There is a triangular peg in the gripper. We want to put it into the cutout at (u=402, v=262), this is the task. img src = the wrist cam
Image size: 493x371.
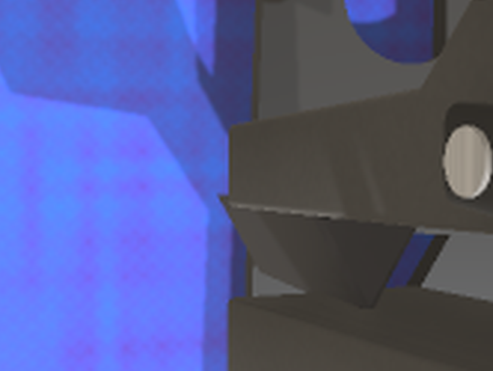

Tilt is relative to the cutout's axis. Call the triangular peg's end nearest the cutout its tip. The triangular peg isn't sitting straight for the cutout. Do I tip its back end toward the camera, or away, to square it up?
Toward
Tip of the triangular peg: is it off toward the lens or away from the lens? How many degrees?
Toward the lens, 3°
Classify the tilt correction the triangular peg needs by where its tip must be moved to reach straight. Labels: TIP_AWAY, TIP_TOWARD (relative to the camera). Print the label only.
TIP_AWAY
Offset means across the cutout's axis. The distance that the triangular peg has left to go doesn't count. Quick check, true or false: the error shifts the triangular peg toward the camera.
True
